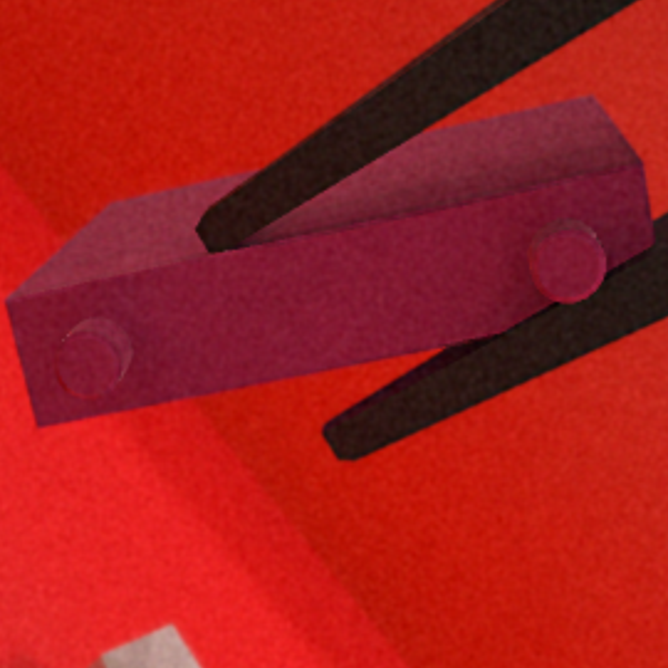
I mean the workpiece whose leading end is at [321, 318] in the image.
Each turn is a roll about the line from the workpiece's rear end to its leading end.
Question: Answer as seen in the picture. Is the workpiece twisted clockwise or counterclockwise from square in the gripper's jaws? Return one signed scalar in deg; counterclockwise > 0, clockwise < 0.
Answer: -19
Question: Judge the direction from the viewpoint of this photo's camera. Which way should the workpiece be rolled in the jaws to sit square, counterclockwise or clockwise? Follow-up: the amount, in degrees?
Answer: 19° counterclockwise
